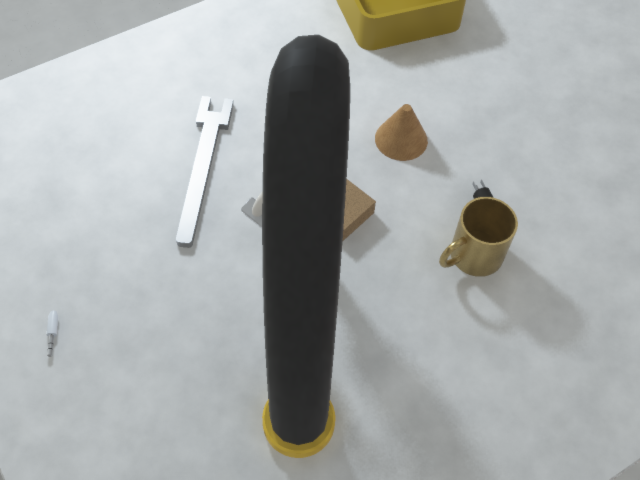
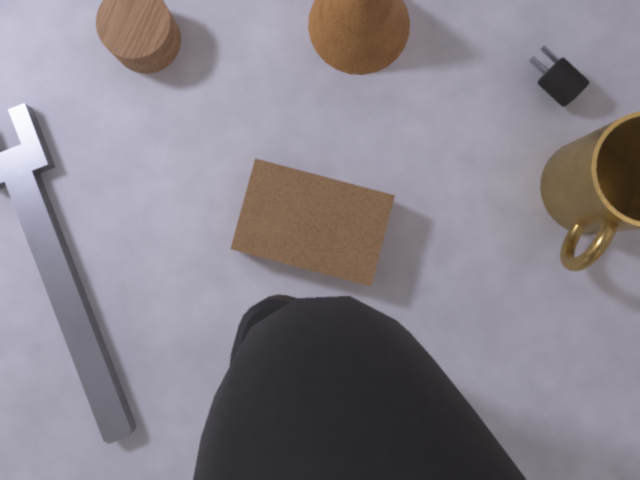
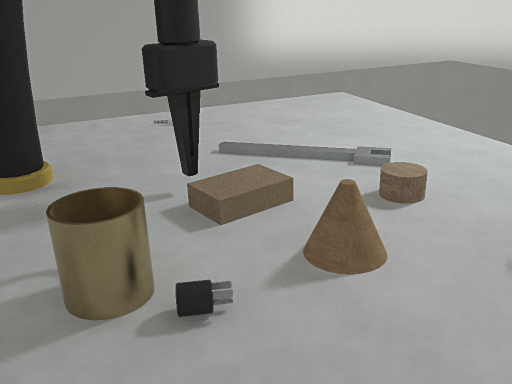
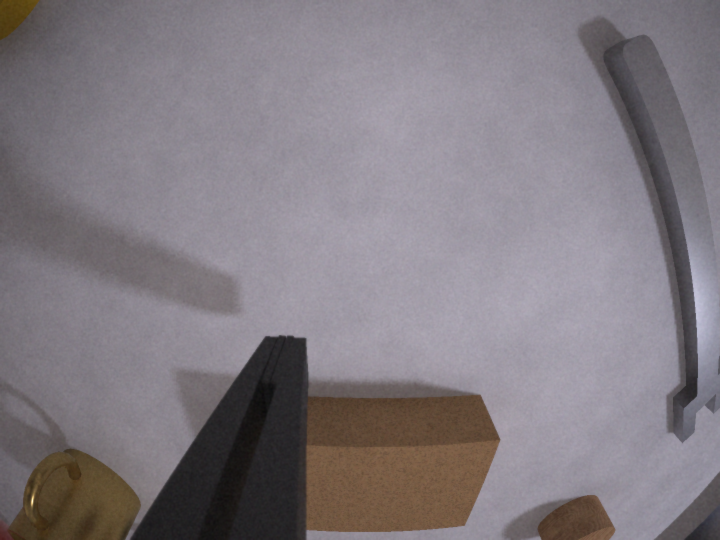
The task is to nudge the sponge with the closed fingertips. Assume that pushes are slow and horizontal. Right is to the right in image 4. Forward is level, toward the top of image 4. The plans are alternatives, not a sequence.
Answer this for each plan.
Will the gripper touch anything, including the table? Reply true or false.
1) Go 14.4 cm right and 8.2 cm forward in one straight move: false
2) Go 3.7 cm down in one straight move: true
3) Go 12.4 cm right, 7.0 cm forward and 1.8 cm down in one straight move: false
